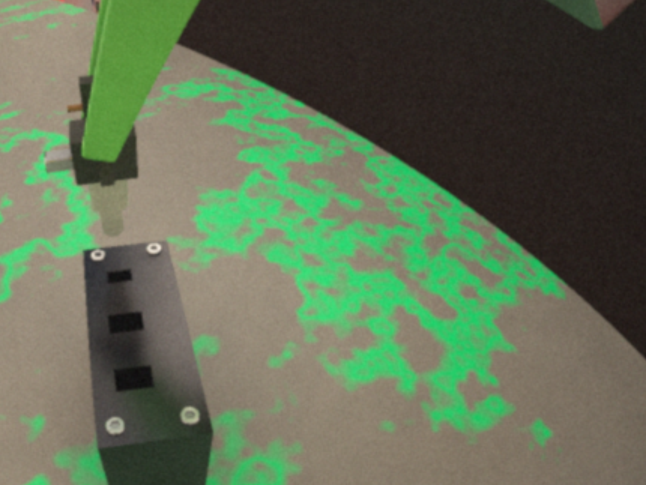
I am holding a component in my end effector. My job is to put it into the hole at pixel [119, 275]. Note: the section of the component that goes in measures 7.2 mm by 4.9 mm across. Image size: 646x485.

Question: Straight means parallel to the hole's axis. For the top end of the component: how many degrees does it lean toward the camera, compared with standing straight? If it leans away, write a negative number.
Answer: +10°

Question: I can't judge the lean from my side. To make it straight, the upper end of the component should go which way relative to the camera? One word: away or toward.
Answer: away

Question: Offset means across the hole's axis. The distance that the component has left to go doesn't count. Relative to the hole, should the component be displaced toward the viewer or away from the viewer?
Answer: Toward the viewer
